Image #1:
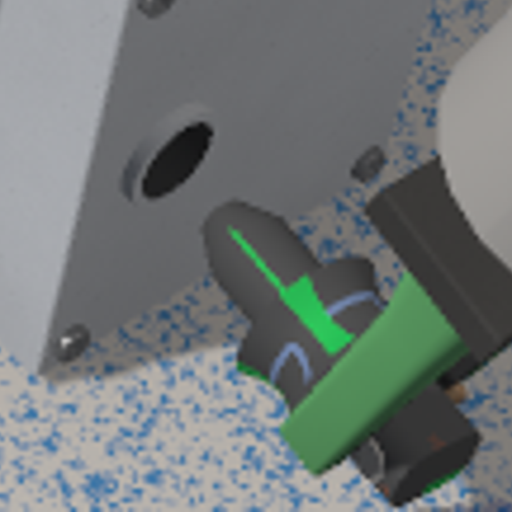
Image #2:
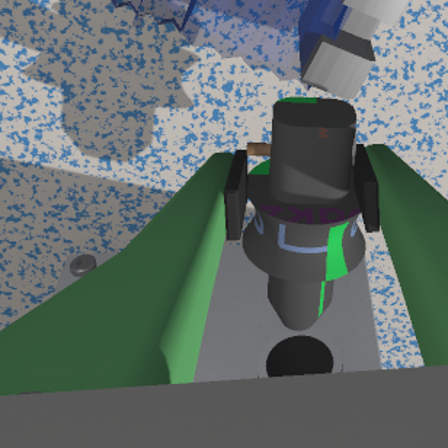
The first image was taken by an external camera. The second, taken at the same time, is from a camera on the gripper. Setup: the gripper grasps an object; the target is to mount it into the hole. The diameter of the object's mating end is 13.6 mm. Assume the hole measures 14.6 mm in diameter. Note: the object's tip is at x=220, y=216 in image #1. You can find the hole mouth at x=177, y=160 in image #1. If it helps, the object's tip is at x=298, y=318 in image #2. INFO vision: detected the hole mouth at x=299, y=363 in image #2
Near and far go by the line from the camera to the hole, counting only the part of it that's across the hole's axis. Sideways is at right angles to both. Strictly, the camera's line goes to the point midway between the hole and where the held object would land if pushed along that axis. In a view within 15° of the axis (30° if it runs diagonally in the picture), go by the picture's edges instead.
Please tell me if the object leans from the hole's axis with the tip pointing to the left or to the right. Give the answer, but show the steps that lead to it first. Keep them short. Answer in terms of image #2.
Tip at x=298, y=318
30 mm back along its center line: x=307, y=197
If it were straight, that would be at x=292, y=205
The difference has a component of 16.1 px to the right
At about 5.1 px/mm, that's 16.1 / 5.1 = 3.2 mm
Its rear end leans asin(3.2 / 30) = 6° that way, so its tip points to the left
Answer: left

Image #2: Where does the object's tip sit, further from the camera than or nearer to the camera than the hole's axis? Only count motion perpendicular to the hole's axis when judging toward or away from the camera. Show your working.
Image #2: tip at x=298, y=318, hole at x=299, y=363
Image #1: tip at x=220, y=216, hole at x=177, y=160
Let g be the gap along the axis, d the offset away from image #2's camera, and s the offset to the right in image #2
s ≈ 0.1 mm
In image #2 it looks 8.6 mm out along the axis: 0.64 g + 0.77 d = 8.6
In image #1 it looks 10.1 mm out along the axis: 0.92 g + 0.31 d - 0.24 s = 10.1
Solving: g = 10.1 mm, d = 2.8 mm
Answer: further

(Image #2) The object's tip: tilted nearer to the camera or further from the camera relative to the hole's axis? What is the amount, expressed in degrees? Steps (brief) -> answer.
Tip at x=298, y=318
30 mm back along its center line: x=307, y=197
If it were straight, that would be at x=292, y=205
The difference has a component of 8.1 px further from the camera
At about 3.28 px/mm, that's 8.1 / 3.28 = 2.5 mm
Its rear end leans asin(2.5 / 30) = 5° that way, so its tip points nearer to the camera
Answer: nearer, 5 degrees

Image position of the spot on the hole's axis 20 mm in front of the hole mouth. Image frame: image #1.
x=273, y=246

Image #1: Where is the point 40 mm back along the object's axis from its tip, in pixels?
x=395, y=421

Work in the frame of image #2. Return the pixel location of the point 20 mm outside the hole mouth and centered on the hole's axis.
x=296, y=293

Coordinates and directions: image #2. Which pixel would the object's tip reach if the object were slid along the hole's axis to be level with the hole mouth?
x=299, y=351

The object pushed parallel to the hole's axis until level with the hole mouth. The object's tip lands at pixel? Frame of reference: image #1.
x=173, y=174

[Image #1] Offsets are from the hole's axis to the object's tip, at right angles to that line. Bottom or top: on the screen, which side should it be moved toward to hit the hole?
top

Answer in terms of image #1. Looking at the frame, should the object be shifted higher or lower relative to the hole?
Higher
